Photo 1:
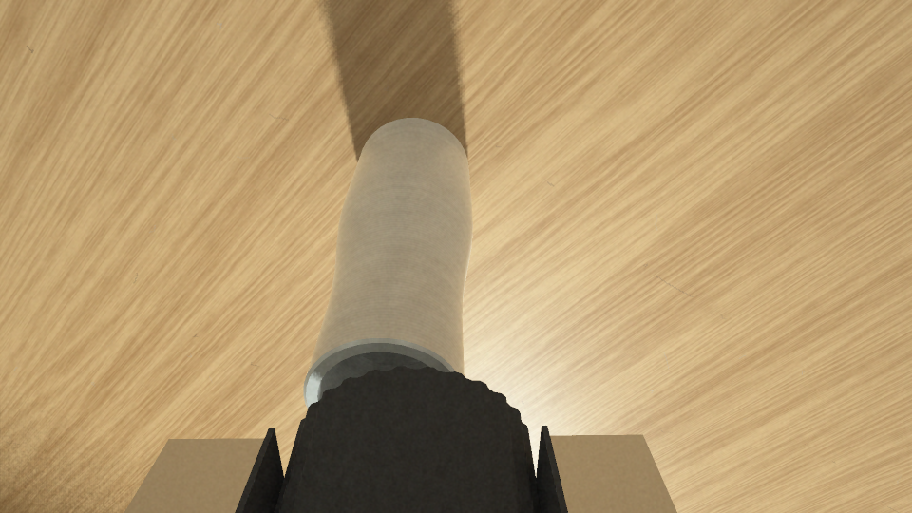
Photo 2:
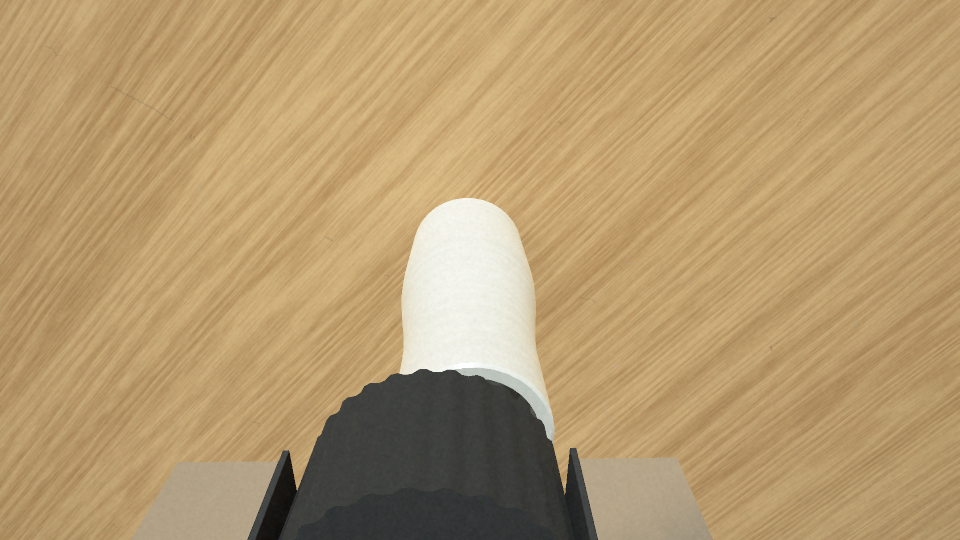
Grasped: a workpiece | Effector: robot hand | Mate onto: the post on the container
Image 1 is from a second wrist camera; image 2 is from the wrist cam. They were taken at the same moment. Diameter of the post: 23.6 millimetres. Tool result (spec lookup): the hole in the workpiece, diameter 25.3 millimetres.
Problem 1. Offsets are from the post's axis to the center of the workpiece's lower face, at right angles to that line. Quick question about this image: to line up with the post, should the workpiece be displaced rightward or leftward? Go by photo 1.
It should be displaced leftward.
